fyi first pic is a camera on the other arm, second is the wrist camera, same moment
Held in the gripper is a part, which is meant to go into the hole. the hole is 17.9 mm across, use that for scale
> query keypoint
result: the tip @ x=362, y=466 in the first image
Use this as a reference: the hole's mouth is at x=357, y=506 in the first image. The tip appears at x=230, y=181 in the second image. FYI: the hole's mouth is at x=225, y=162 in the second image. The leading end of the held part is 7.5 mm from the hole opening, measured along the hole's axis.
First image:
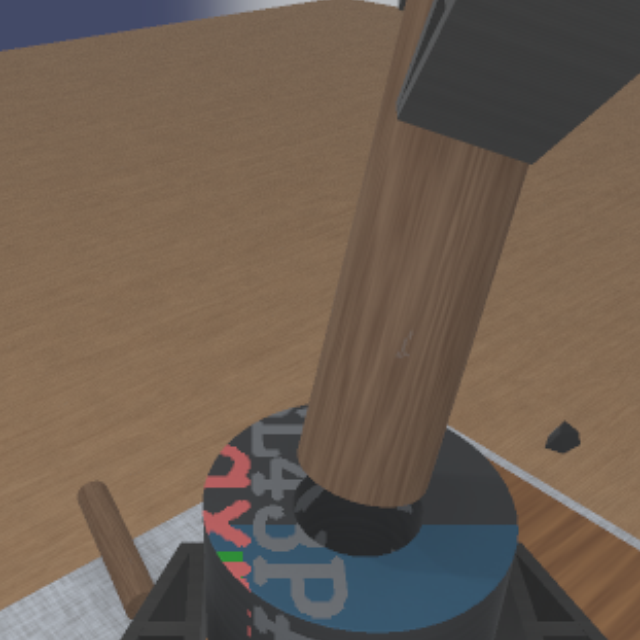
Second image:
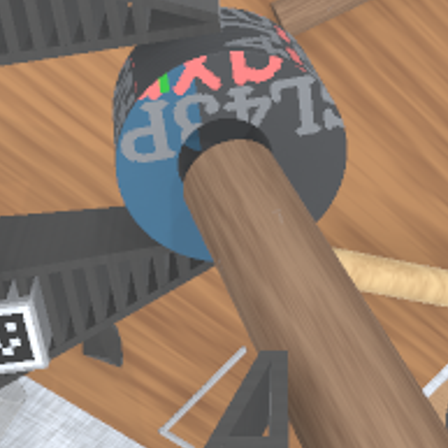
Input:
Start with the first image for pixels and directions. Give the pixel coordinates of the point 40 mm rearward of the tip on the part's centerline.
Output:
x=442, y=175
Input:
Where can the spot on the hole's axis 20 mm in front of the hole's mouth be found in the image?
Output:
x=369, y=391
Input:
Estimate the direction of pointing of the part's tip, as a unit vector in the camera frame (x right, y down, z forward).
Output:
[-0.18, 0.91, 0.38]
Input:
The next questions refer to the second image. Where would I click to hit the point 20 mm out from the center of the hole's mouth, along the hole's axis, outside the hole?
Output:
x=240, y=215
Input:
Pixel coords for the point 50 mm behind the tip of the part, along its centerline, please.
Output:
x=345, y=388
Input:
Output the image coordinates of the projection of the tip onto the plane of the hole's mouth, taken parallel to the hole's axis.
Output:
x=225, y=162
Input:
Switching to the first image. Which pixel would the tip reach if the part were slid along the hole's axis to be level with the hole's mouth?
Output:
x=358, y=506
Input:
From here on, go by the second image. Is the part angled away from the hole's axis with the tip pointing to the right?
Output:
No
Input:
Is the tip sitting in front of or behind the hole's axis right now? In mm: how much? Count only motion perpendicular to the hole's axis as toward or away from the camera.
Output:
0.0 mm
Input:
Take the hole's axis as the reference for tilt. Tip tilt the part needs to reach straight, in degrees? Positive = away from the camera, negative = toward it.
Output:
+12°
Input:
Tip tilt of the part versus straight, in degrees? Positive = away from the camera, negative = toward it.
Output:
-12°
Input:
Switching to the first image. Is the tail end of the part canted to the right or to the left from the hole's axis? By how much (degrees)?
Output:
Right, 8°
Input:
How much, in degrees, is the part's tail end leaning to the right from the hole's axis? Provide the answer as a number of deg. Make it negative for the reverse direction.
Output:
8
